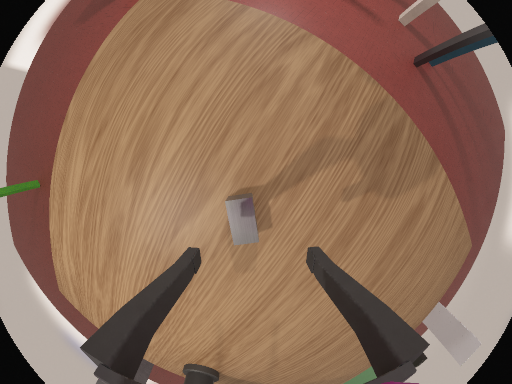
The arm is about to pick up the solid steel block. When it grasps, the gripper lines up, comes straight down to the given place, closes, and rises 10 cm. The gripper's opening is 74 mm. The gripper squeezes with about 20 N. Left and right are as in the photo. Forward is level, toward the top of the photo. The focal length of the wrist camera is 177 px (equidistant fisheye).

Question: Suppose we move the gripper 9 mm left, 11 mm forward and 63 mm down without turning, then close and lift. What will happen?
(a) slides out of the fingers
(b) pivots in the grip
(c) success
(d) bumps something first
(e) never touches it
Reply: c

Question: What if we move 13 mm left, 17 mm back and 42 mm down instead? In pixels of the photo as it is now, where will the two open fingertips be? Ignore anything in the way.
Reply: [201, 247] and [279, 248]

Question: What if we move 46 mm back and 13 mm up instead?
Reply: [205, 313] and [302, 312]
